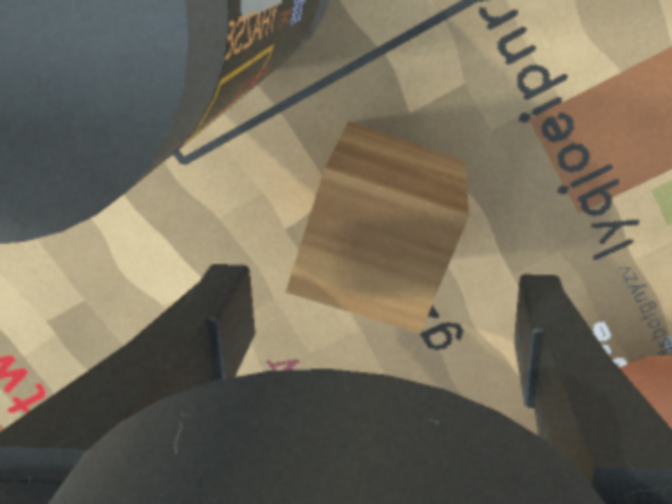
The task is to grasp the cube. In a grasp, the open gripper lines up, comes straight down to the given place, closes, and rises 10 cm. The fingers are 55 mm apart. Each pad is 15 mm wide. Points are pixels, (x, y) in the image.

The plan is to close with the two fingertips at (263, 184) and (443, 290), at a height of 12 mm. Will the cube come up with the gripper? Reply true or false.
true
